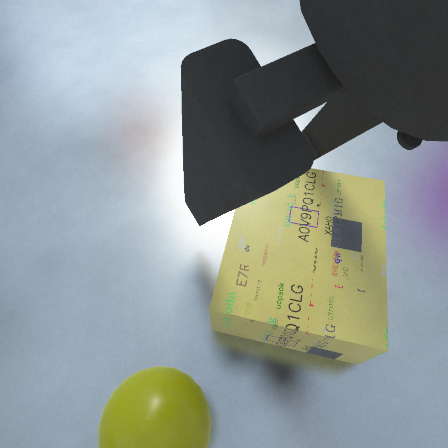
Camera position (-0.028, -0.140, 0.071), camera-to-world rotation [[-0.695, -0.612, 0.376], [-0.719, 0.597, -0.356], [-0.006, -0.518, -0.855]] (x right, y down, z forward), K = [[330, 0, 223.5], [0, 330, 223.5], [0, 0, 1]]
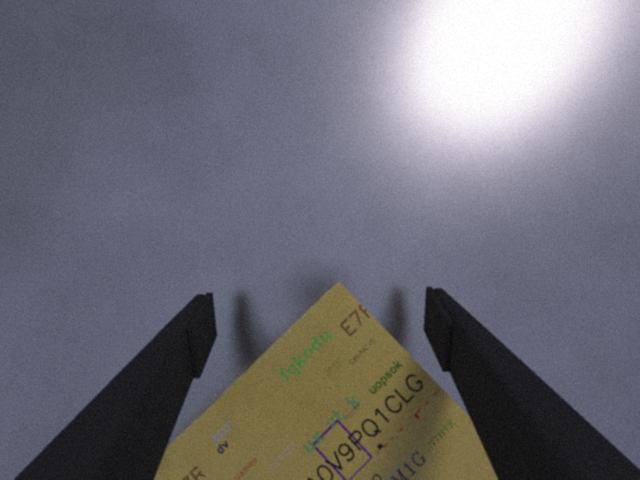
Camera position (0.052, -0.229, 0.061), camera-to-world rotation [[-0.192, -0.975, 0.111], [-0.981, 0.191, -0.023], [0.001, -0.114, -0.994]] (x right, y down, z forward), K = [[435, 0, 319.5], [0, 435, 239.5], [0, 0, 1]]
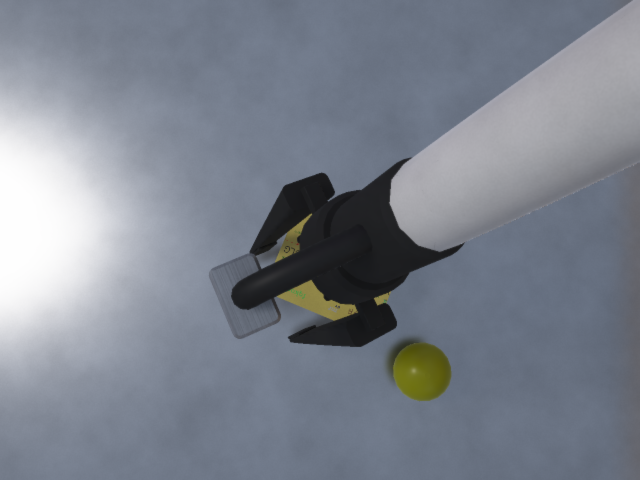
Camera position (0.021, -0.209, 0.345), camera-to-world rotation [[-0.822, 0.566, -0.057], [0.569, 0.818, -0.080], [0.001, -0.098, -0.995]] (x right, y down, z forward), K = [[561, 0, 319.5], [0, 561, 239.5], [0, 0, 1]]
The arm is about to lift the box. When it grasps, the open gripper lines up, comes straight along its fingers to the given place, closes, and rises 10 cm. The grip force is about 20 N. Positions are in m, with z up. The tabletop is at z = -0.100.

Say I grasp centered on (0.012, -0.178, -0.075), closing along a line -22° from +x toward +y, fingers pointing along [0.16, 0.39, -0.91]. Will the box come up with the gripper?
No.

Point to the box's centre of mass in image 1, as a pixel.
(299, 254)
